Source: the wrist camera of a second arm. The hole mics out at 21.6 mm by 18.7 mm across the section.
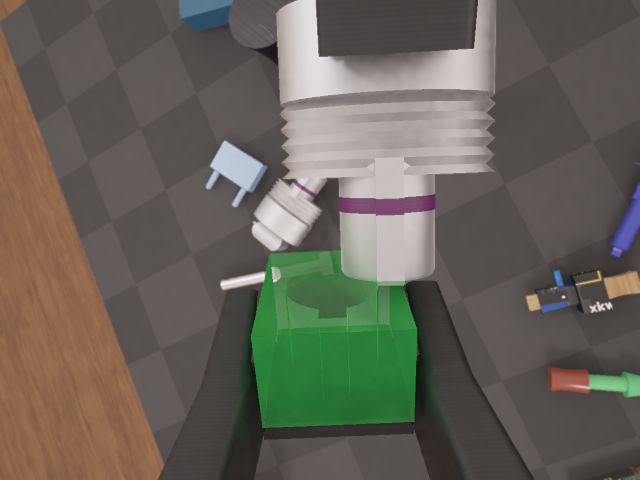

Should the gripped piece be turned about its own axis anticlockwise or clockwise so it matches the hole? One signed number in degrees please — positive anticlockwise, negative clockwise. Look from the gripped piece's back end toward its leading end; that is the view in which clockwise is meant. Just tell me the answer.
4
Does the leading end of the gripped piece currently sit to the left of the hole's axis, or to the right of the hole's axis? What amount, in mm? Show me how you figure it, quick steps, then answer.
Leading end at [387, 271], hole at [331, 285]
Gap along the axis ≈ 2.3 mm
Pushed straight in, it lands at [387, 281]
Its miss has a component of 56.2 px to the right
Scale that way ≈ 5.01 px/mm
Offset = 56.2 / 5.01 = 11.2 mm
So: 11.2 mm right
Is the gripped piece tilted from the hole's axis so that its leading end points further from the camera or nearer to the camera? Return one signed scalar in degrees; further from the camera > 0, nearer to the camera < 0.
-15
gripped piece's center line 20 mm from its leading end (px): [386, 169]
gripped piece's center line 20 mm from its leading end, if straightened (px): [387, 173]
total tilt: 15°
